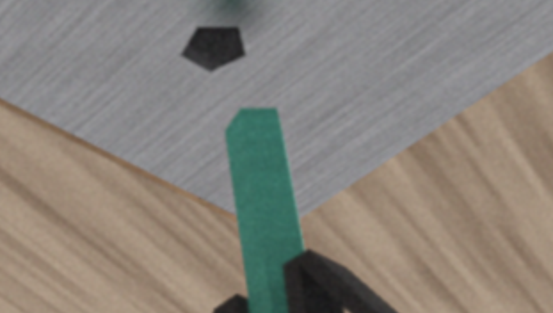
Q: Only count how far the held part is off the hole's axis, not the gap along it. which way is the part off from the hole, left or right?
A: right

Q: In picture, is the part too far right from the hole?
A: Yes

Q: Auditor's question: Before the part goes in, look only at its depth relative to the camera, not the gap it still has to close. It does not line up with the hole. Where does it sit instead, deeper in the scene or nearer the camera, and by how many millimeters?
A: Deeper in the scene, 4.3 mm
